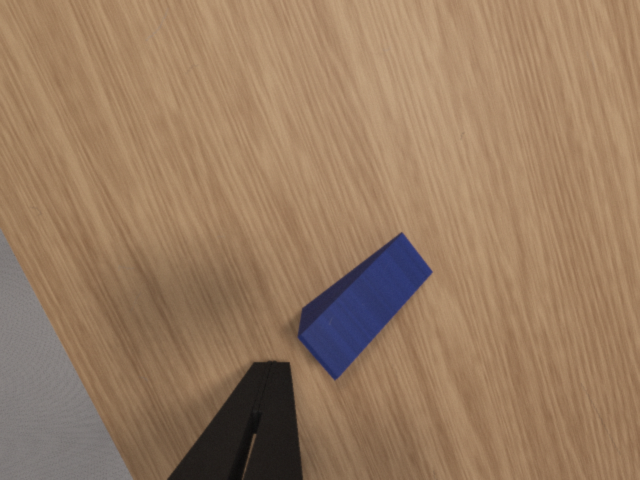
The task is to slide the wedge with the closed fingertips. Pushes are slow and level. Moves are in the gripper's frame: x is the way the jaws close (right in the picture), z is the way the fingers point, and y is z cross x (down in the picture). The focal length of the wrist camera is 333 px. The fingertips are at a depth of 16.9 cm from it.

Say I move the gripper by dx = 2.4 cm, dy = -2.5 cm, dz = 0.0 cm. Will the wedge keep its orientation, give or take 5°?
Yes
